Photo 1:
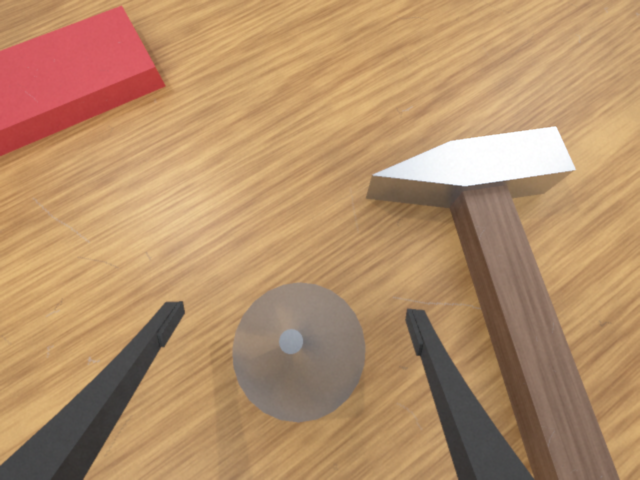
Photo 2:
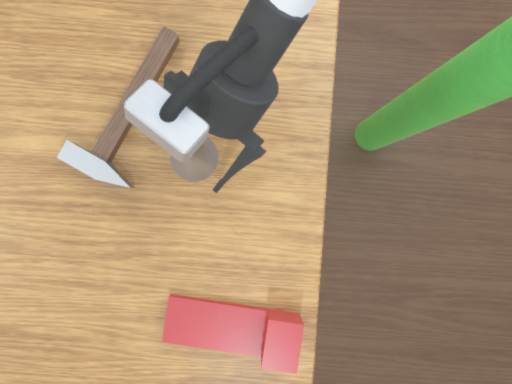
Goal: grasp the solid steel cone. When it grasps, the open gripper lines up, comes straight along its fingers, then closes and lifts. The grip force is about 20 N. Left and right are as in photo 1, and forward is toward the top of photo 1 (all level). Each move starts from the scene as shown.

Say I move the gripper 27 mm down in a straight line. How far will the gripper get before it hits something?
About 22 mm

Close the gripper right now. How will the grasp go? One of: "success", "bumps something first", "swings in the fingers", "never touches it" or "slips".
slips
